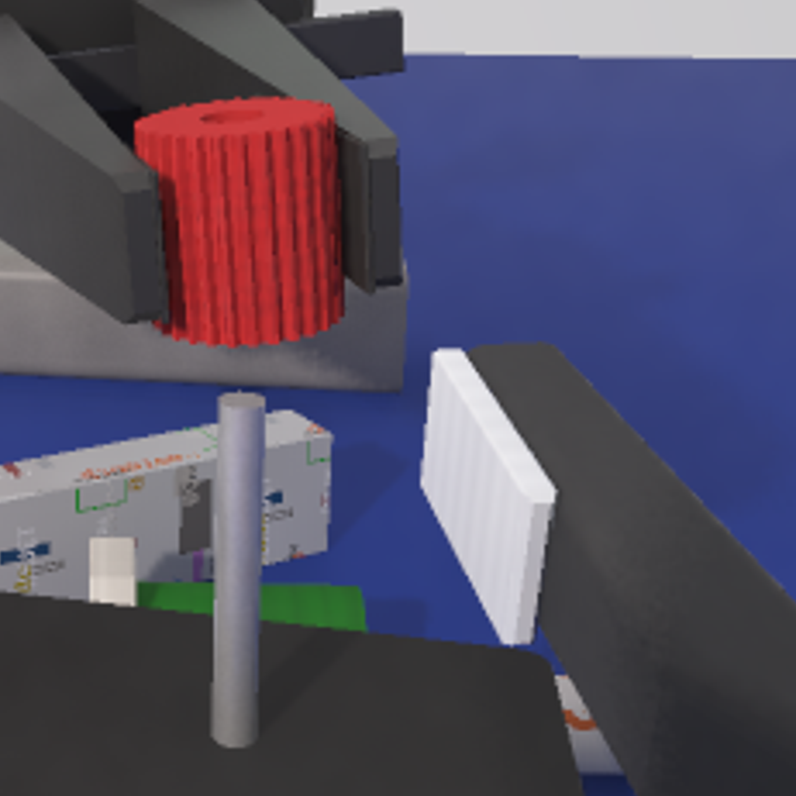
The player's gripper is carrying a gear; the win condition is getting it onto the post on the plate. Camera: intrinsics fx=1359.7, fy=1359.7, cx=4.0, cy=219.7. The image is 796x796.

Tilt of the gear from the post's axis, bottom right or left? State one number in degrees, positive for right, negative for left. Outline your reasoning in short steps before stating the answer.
Bottom at (247, 313)
20 mm back along its center line: (234, 132)
If it were straight, that would be at (251, 131)
The difference has a component of 17.6 px left
At about 9.7 px/mm, that's 17.6 / 9.7 = 1.8 mm
Its rear end leans asin(1.8 / 20) = 5° that way, so its bottom points right
So: 5
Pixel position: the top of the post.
(242, 400)
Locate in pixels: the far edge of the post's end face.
(242, 392)
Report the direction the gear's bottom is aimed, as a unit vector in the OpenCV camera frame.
[0.11, 0.96, 0.24]
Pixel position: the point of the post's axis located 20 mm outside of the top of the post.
(246, 223)
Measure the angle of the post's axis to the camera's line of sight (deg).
69°
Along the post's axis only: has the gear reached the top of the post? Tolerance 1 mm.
no
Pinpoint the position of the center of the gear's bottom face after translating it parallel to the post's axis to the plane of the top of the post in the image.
(244, 400)
